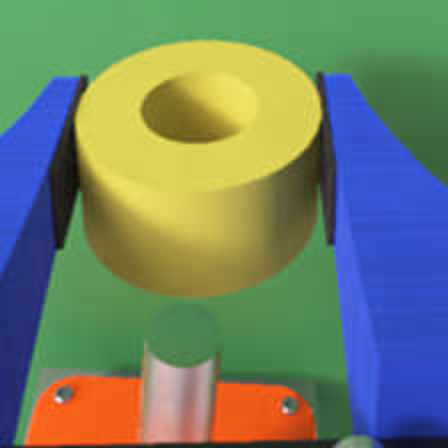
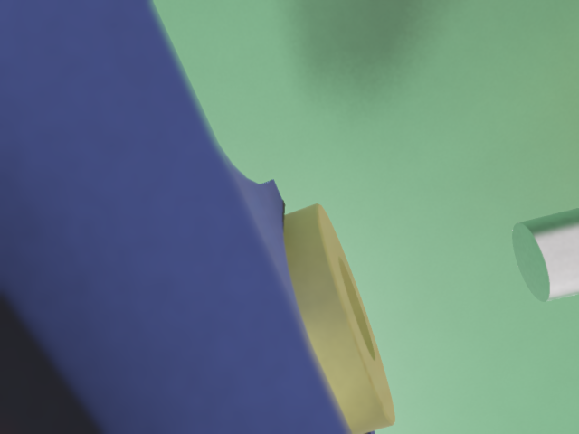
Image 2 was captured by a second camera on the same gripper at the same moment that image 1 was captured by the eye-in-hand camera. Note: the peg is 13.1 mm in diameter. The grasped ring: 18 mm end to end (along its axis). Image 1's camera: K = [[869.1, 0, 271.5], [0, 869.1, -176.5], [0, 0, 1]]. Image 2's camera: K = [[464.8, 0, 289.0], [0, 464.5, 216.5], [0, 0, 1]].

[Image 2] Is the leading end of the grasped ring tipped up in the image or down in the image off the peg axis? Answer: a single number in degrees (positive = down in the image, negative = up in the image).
-4.6
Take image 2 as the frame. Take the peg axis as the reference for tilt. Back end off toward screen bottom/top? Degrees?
Toward screen bottom, 4.6°
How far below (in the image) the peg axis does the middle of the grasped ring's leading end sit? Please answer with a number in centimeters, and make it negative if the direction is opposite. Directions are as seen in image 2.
0.06
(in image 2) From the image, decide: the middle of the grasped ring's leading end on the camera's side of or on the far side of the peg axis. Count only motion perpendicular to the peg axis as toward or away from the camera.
camera's side
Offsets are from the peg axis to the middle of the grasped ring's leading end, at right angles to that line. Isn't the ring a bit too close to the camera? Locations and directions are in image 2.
Yes
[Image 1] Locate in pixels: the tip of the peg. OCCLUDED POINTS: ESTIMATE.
(184, 333)
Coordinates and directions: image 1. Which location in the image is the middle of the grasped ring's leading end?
(201, 204)
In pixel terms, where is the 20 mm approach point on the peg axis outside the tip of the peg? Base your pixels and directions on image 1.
(192, 236)
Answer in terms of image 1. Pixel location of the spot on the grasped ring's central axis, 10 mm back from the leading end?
(200, 150)
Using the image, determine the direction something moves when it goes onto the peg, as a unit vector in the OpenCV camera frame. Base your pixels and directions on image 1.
[-0.10, 0.95, 0.29]
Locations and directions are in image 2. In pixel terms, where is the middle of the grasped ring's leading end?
(356, 306)
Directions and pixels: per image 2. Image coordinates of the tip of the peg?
(529, 261)
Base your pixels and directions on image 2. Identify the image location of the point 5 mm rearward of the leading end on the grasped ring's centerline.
(328, 316)
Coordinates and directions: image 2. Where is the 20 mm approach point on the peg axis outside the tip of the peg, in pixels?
(407, 290)
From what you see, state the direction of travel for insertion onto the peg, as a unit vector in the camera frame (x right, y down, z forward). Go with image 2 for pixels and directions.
[0.96, -0.26, -0.13]
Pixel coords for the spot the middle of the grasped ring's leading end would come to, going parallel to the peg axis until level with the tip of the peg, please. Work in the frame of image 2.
(536, 264)
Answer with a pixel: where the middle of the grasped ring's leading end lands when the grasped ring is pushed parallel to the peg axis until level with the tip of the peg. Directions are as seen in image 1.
(189, 347)
